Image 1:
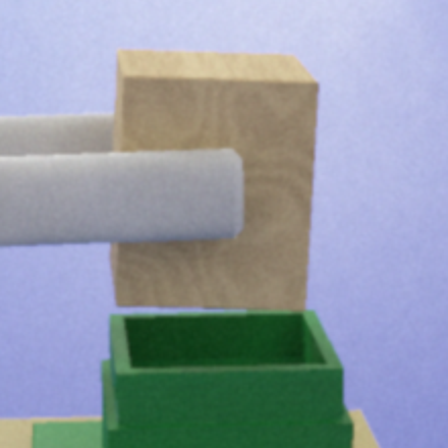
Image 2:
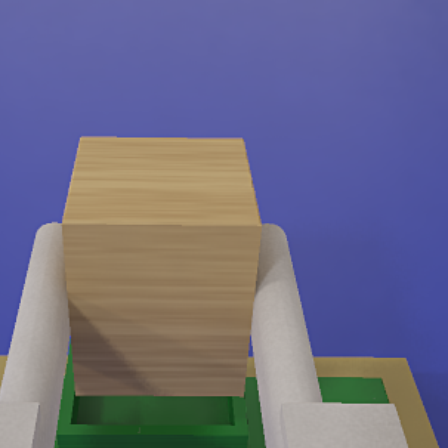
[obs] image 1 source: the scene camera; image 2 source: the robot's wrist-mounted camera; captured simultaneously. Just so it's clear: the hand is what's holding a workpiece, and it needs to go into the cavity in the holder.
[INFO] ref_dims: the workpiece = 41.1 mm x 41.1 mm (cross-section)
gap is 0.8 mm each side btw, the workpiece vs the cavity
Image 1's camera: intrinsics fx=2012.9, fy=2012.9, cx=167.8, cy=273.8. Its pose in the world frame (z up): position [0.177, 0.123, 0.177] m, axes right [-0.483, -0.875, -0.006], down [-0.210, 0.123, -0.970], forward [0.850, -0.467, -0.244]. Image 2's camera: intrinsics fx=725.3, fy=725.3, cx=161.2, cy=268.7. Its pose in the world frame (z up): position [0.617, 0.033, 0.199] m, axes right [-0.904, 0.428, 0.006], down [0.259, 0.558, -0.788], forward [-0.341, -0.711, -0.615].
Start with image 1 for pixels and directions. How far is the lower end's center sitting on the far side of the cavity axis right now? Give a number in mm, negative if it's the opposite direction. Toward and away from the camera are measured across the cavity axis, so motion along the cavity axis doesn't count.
-2.1
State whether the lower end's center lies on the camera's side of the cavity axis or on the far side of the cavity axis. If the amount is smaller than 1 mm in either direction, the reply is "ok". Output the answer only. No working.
Camera's side
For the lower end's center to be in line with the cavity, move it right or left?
Right
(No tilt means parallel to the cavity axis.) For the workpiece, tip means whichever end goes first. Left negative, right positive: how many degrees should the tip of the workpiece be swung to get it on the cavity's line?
3°
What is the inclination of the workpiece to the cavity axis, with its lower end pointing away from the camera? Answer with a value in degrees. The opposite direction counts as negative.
0
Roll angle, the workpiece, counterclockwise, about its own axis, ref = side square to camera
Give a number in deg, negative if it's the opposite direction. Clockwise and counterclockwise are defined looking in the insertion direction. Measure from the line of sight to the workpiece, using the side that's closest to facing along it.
+5
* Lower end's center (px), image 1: (203, 285)
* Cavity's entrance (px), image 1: (220, 339)
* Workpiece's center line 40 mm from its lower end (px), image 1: (211, 108)
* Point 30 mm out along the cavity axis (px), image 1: (220, 210)
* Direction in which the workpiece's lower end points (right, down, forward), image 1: [-0.04, 0.97, 0.25]
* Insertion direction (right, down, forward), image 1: [0.01, 0.97, 0.24]
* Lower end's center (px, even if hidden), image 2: (159, 341)
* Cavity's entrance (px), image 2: (153, 365)
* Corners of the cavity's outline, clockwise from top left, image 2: (84, 315), (224, 315), (235, 425), (70, 424)
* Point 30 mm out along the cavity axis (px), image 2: (153, 283)
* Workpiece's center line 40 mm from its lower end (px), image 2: (161, 213)
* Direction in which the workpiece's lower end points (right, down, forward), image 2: [-0.01, 0.82, 0.58]
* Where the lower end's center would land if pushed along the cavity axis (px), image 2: (159, 376)
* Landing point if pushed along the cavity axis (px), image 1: (203, 342)
